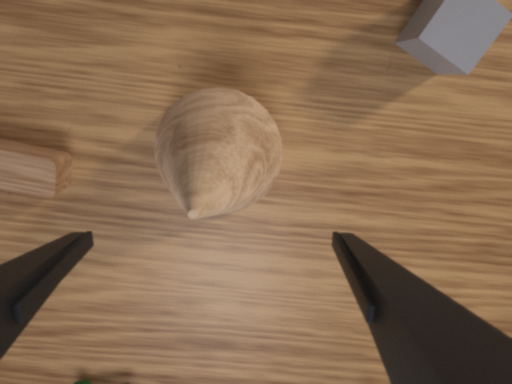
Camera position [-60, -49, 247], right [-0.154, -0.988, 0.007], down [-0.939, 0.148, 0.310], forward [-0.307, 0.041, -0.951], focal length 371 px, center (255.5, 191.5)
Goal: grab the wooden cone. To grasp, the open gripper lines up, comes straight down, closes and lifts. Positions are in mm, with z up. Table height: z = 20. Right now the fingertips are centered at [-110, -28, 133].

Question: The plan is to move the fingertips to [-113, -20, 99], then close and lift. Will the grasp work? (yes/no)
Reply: no

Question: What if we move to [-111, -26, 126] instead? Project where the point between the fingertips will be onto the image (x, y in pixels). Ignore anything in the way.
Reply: [209, 233]

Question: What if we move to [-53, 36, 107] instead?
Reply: [18, 90]

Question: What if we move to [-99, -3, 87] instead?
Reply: [163, 179]

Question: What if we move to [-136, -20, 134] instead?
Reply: [203, 308]
